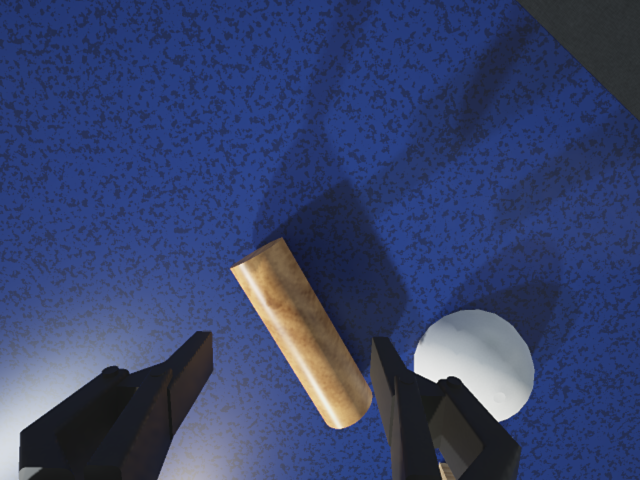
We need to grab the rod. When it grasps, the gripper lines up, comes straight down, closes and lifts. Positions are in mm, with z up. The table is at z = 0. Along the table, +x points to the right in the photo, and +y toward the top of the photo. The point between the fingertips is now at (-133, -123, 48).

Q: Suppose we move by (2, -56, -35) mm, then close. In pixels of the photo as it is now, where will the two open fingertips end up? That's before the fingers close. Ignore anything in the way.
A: (243, 408) and (361, 411)

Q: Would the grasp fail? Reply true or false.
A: true

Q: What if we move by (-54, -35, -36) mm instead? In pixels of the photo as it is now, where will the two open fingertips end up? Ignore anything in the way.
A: (143, 374) and (263, 378)

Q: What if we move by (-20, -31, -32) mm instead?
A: (200, 372) and (323, 376)

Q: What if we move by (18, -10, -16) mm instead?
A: (263, 352) and (403, 356)

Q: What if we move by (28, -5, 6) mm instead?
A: (275, 370) and (441, 375)

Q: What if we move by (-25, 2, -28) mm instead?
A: (184, 319) and (315, 323)
